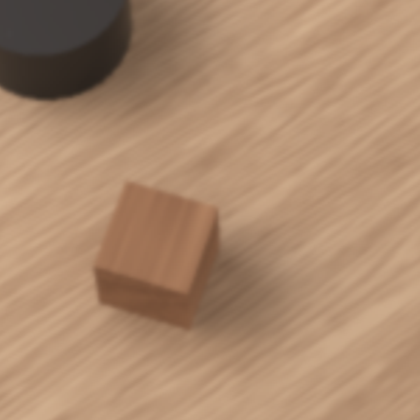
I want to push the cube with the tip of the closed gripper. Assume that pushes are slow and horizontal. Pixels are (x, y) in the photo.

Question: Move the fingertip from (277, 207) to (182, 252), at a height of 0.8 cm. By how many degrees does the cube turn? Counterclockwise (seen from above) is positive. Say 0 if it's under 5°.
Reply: 0
